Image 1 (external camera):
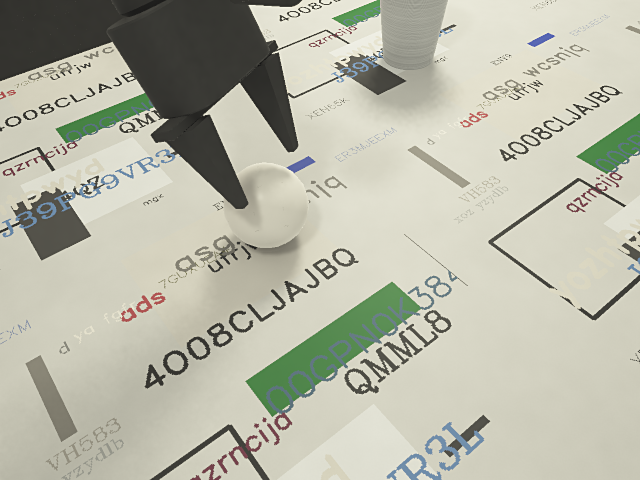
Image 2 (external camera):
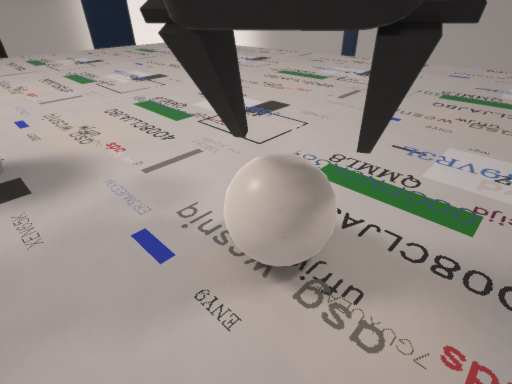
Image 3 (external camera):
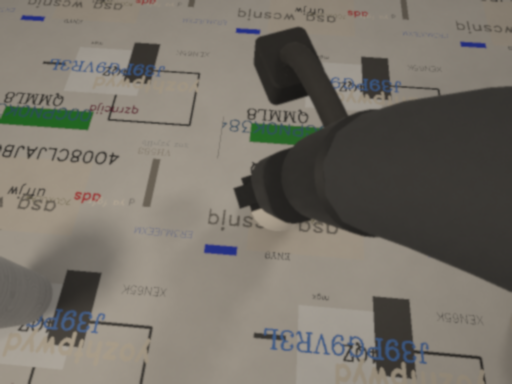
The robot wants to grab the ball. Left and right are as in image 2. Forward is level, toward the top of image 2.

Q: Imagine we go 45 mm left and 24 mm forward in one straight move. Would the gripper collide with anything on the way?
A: No.
